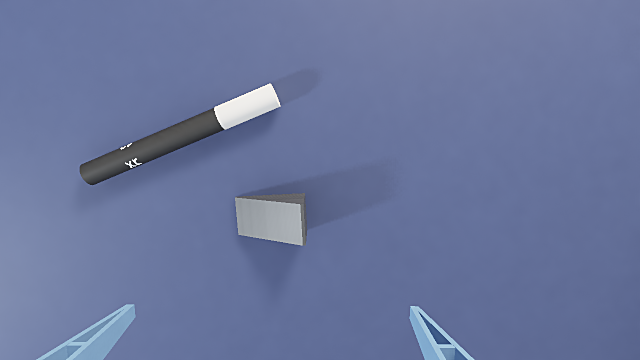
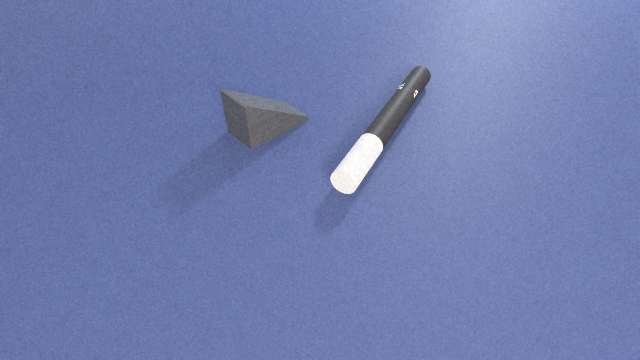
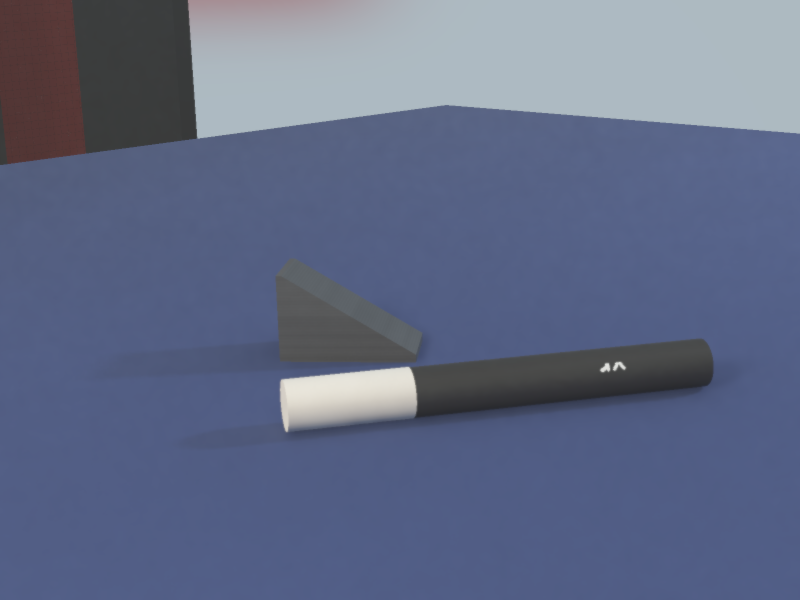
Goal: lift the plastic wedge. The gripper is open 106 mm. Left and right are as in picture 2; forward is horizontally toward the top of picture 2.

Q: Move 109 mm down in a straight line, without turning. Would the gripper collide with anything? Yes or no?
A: No
